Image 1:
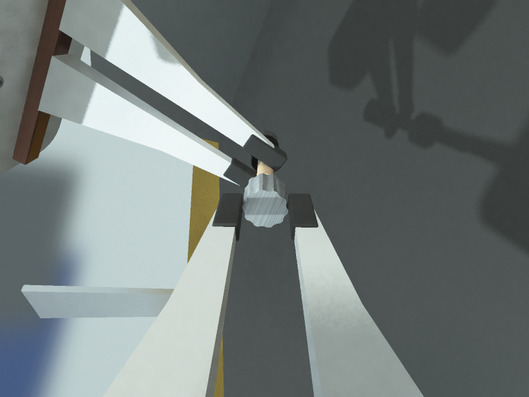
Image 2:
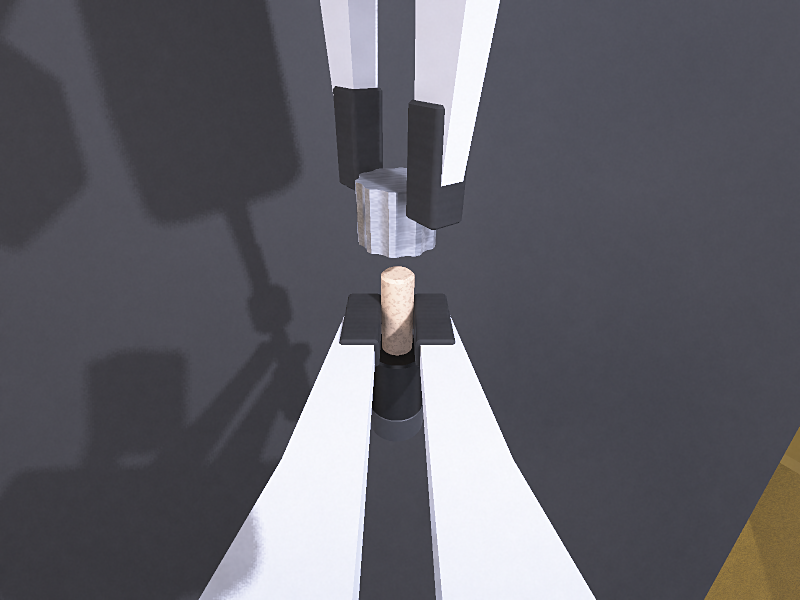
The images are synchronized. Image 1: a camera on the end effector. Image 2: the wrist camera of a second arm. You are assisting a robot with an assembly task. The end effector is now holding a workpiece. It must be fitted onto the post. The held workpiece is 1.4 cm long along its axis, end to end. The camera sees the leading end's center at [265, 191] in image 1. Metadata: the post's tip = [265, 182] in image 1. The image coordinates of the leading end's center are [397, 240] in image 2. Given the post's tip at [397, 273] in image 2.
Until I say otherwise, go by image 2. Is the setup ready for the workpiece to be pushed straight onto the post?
Yes. It's lined up and straight, so slide it straight on.
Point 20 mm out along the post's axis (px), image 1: [265, 206]
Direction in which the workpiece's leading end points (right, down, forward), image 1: [0.01, -0.53, 0.85]
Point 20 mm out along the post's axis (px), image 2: [398, 190]
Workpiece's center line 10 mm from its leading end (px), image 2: [397, 197]
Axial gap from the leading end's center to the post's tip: 9 mm
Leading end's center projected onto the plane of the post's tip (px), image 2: [397, 273]
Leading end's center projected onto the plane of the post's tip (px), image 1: [265, 182]
